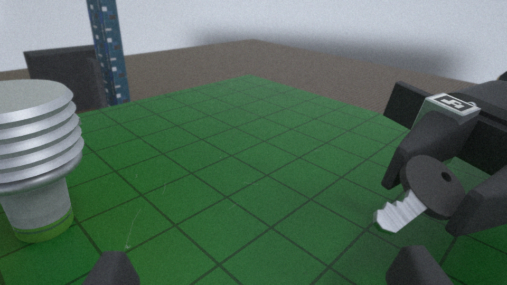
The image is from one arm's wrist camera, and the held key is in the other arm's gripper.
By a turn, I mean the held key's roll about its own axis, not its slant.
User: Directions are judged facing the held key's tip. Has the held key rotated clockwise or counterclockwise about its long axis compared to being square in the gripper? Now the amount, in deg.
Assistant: 22.8° clockwise
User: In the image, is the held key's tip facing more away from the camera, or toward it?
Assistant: toward
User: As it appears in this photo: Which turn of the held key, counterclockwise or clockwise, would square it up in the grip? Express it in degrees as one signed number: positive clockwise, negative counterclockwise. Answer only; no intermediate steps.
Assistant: -22.8
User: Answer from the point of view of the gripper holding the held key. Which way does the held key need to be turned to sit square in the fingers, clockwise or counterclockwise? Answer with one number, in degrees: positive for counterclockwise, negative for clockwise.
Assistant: -22.8
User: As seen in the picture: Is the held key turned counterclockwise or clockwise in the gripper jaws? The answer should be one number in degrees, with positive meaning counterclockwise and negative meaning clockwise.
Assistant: -22.8
